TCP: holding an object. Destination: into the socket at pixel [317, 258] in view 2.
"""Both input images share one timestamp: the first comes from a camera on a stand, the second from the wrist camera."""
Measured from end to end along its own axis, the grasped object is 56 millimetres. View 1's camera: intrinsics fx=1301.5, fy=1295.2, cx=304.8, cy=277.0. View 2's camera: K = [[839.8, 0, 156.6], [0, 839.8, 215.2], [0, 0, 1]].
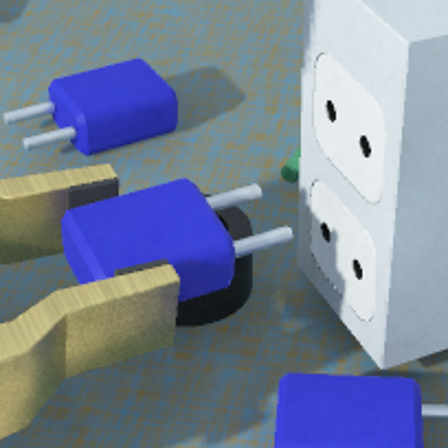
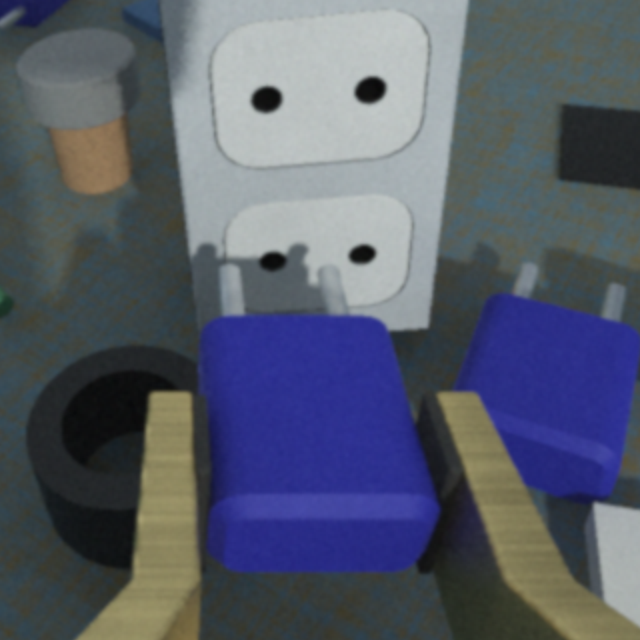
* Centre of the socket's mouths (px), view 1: (341, 250)
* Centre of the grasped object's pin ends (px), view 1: (274, 211)
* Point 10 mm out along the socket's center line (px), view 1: (309, 259)
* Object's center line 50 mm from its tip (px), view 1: (102, 262)
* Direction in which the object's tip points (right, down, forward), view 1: [0.89, -0.28, 0.36]
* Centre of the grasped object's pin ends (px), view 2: (278, 270)
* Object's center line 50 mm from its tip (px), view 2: (316, 506)
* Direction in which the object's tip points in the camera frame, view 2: [0.00, -0.63, 0.77]
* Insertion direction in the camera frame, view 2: [0.01, -0.62, 0.78]
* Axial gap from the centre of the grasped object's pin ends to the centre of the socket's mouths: 16 mm
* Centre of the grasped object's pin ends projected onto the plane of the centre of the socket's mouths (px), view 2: (270, 218)
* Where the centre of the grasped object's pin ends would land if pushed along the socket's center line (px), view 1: (326, 197)
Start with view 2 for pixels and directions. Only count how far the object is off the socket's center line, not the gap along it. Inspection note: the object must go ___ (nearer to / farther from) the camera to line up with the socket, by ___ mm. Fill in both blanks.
Farther from, 13 mm
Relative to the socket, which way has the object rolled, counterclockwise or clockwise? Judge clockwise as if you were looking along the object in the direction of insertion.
Clockwise
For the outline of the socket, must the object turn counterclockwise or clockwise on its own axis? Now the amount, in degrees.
Counterclockwise, 7°
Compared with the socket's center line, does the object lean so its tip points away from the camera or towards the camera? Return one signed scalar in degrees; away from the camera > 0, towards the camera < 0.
-1
